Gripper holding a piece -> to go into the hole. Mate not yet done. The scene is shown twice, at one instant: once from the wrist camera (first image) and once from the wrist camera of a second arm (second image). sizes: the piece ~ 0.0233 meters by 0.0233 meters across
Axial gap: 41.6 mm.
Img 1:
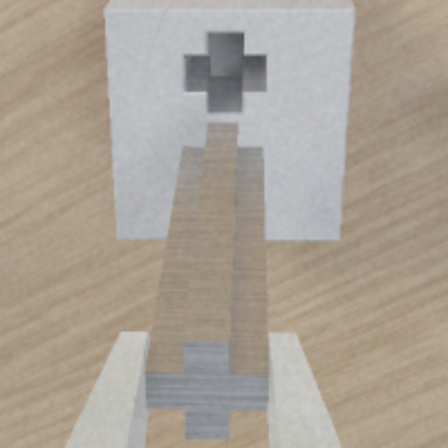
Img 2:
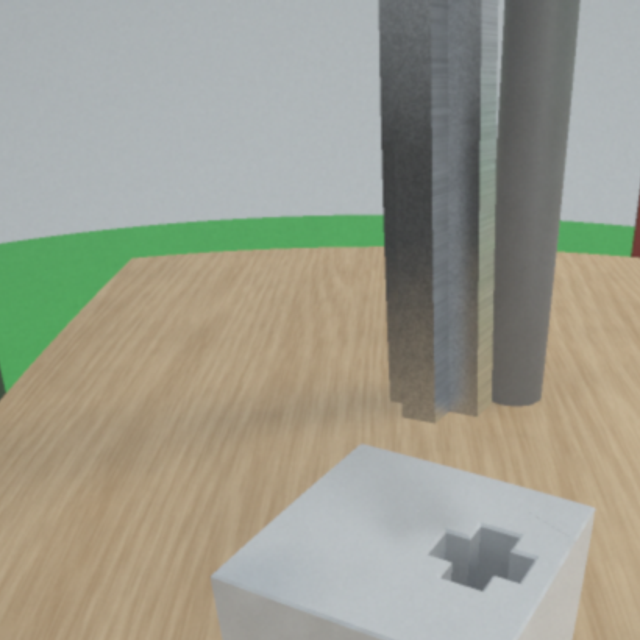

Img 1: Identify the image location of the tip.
[222, 160]
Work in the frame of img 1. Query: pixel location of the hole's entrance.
[225, 74]
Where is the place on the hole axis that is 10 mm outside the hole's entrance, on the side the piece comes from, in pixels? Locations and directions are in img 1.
[225, 82]
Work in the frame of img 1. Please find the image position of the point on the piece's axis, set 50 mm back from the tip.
[217, 244]
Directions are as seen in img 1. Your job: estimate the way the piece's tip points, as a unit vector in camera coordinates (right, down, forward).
[0.05, -0.51, 0.86]
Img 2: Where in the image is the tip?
[440, 402]
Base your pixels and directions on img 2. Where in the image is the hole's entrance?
[481, 554]
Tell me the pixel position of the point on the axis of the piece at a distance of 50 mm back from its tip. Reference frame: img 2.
[438, 199]
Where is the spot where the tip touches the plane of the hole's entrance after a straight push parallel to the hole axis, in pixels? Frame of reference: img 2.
[435, 539]
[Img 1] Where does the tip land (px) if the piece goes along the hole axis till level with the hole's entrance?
[224, 115]
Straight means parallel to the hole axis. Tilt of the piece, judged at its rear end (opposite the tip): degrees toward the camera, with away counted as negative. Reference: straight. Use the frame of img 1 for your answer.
-3°
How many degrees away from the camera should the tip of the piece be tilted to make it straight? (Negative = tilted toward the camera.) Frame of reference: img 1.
3°
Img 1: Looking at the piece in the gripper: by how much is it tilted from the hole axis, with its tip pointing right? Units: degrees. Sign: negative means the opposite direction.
1
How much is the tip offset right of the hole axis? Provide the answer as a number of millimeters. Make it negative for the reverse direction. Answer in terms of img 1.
0.0
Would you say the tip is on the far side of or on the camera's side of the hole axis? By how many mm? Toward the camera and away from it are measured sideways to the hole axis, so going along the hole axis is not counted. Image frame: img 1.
far side, 13.9 mm
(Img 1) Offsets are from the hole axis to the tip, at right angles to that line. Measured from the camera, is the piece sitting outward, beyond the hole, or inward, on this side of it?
Outward
